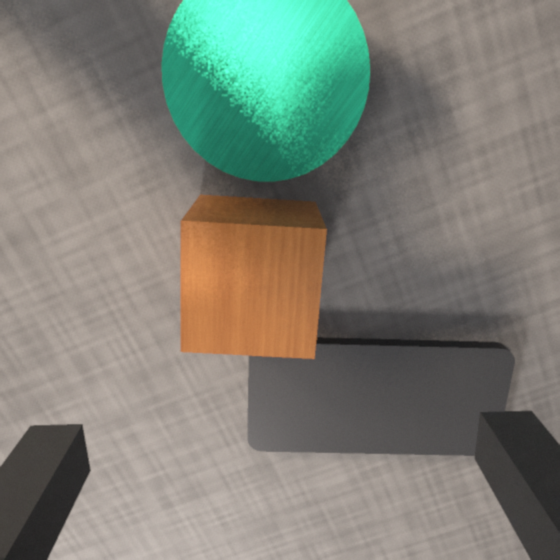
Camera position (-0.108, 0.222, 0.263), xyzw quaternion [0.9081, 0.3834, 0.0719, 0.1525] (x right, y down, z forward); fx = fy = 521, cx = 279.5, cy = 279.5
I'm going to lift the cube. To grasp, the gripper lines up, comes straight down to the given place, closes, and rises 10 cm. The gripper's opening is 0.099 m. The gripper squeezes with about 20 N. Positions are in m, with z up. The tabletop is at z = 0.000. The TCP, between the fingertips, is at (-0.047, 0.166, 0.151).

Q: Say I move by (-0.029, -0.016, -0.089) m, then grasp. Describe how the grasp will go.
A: The fingers miss it, and close on air.

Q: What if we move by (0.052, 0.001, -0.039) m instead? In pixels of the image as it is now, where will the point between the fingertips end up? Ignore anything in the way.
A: (385, 456)

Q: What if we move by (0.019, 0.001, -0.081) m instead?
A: (311, 343)

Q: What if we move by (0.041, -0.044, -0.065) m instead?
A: (272, 464)
